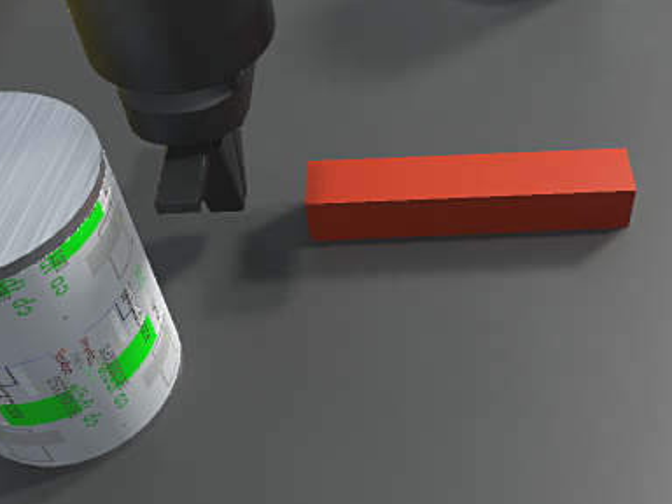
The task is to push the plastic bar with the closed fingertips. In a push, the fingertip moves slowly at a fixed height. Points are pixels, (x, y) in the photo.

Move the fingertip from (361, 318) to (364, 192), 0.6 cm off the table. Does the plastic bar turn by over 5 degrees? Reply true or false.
true
